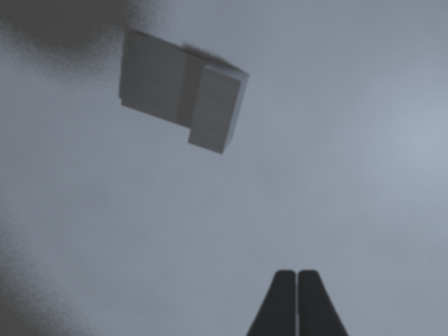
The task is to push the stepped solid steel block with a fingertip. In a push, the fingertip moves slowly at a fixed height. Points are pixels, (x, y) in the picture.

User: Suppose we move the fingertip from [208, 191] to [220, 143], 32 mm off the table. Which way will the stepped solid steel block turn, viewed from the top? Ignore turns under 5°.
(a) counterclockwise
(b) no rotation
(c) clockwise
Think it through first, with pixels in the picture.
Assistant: In the picture, it goes mostly up.
The center of mass is at [198, 97]. Projected to the push's height, it's at [191, 102].
The push's line passes right of the center of mass.
Pushing up, right of the center of mass, turns it counterclockwise.
Answer: a
